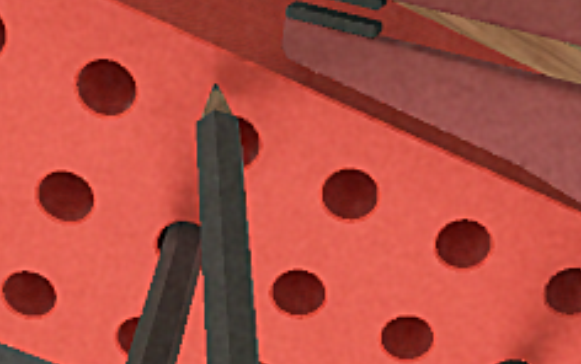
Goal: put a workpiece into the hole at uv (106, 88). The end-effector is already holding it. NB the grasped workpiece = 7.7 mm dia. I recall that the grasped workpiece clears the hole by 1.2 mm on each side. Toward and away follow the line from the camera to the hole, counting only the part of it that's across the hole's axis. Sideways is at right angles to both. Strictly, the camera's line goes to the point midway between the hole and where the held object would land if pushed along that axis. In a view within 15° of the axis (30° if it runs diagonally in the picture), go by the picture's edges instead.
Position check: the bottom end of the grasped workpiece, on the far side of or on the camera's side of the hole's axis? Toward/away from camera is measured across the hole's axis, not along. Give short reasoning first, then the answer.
Leading end at [215, 85], hole at [106, 88]
Gap along the axis ≈ 2.1 mm
Pushed straight in, it lands at [217, 80]
Its miss has a component of 52.5 px towards the camera
Scale that way ≈ 5.5 px/mm
Offset = 52.5 / 5.5 = 9.5 mm
=> camera's side
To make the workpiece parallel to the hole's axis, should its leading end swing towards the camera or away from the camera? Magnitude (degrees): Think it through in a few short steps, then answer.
Leading end at [215, 85]
50 mm back along its center line: [229, 298]
If it were straight, that would be at [170, 230]
The difference has a component of 47.5 px away from the camera
At about 6.28 px/mm, that's 47.5 / 6.28 = 7.6 mm
Its back end leans asin(7.6 / 50) = 9° that way, so its leading end points towards the camera
=> away, 9 deg
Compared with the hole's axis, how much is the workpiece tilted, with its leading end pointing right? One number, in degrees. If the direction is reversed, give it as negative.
-13
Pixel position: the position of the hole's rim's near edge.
[115, 63]
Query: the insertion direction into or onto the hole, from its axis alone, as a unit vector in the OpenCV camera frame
[0.03, -0.58, 0.81]
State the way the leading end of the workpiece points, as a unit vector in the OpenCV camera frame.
[-0.11, -0.75, 0.65]
